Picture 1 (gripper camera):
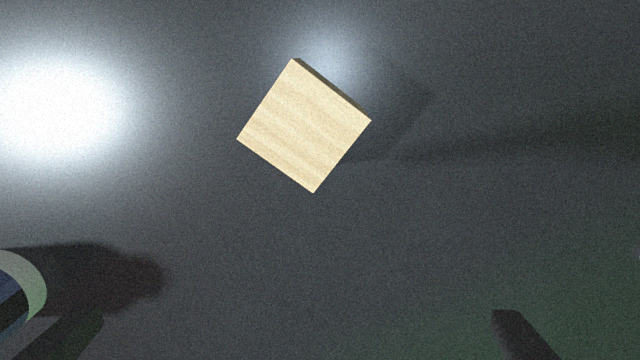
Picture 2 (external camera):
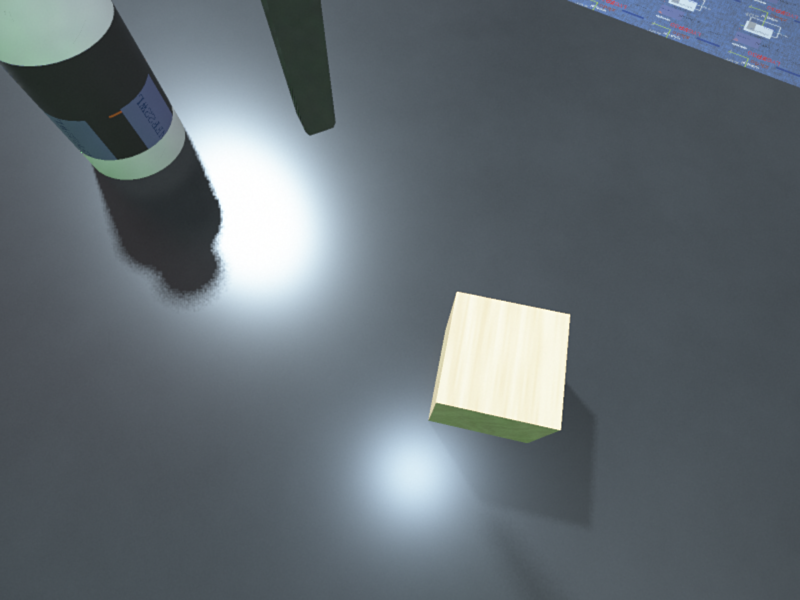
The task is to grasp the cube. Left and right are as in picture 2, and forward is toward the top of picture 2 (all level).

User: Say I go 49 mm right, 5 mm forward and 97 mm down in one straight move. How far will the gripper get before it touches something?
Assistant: All the way
